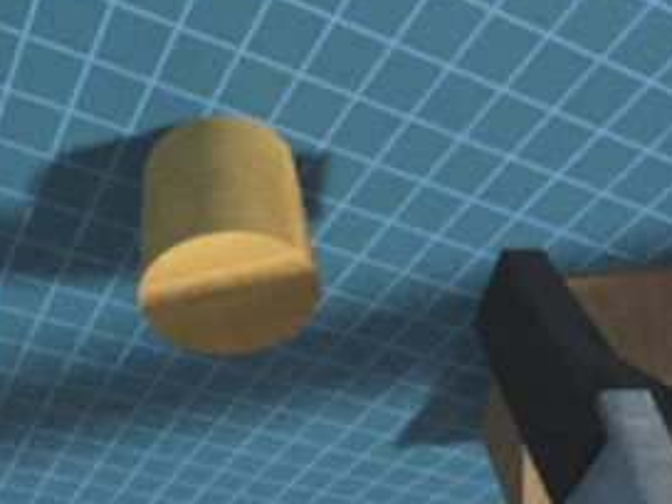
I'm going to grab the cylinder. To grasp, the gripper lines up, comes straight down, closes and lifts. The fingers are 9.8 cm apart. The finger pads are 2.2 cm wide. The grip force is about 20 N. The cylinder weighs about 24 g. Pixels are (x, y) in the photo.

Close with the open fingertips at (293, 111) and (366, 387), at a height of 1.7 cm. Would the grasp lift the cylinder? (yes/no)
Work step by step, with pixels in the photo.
Way in: clear.
The fingers overlap it by 2.2 cm from their tips.
They only catch its edge, so the first finger pushes it aside.
Answer: no
